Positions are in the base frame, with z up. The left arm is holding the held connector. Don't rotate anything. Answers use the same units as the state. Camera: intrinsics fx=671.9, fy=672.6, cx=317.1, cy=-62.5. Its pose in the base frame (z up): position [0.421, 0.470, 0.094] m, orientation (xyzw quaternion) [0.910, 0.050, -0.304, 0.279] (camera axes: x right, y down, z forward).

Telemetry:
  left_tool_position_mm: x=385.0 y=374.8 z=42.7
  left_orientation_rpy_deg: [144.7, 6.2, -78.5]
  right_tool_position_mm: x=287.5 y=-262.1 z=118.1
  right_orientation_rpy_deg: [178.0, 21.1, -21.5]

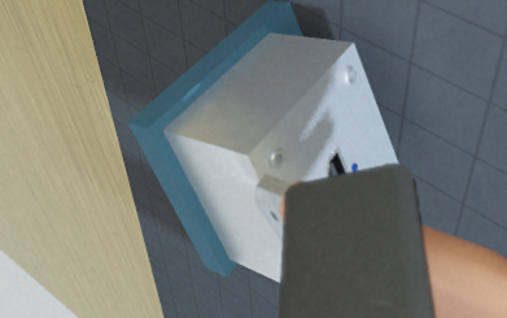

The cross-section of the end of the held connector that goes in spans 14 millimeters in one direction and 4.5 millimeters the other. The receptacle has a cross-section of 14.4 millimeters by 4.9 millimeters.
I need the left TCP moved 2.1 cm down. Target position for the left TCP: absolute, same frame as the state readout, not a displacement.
x=385.0 y=374.8 z=21.7

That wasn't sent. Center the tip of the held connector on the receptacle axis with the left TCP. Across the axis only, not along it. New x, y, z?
x=391.9 y=353.5 z=16.8
